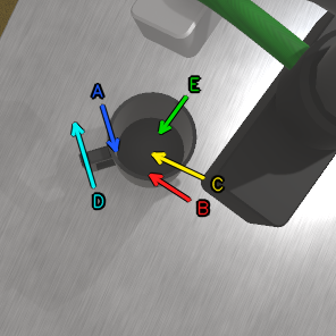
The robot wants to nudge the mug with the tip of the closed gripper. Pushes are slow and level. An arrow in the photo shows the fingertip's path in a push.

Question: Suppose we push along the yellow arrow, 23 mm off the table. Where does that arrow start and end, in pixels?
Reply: From [203, 177] to [153, 154]

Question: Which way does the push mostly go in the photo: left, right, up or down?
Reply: left

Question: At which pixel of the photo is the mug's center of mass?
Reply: [145, 147]

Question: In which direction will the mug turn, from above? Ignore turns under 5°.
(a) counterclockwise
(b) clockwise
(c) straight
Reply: c
